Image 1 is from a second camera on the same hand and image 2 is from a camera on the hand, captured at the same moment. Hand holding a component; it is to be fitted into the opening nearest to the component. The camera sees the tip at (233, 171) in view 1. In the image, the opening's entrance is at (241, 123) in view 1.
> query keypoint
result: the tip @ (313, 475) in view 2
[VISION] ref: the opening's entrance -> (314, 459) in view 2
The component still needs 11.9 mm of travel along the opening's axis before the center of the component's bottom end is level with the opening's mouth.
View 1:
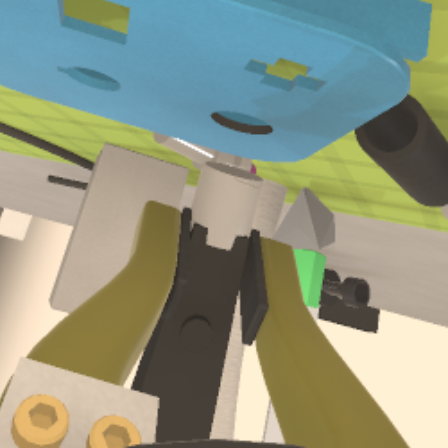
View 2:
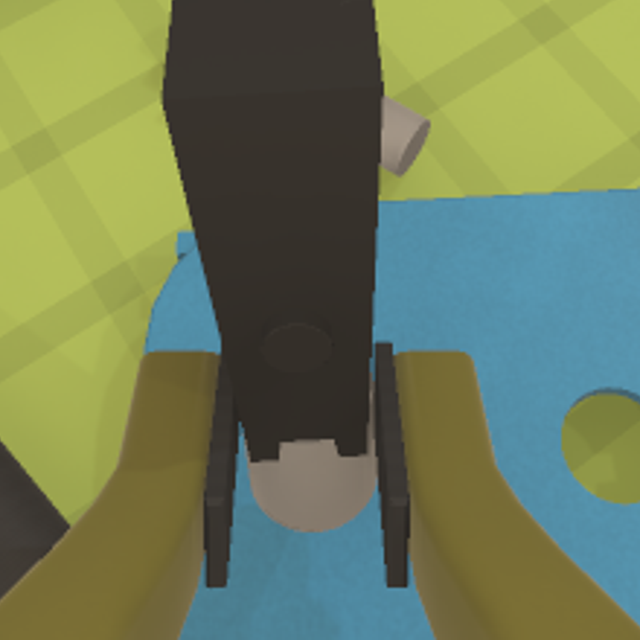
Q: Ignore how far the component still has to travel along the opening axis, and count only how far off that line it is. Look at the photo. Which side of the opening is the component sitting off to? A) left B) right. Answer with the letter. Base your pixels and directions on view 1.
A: B

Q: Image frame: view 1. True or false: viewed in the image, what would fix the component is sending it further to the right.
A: False

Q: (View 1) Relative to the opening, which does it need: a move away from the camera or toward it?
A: away

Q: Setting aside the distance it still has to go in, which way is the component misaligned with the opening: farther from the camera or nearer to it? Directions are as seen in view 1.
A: Nearer

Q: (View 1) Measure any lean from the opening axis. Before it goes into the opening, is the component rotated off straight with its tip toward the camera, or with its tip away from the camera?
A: It's rotated with its tip toward the camera.

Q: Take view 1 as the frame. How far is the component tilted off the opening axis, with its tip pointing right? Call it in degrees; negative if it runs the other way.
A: 2

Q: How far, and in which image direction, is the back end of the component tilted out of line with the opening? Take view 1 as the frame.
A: 2° to the left
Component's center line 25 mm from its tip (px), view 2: (298, 311)
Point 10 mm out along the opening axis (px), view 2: (312, 433)
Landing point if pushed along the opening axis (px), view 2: (316, 504)
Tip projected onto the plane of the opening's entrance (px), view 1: (246, 118)

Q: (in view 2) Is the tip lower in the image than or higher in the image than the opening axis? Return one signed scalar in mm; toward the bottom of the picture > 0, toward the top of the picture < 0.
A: 4.8
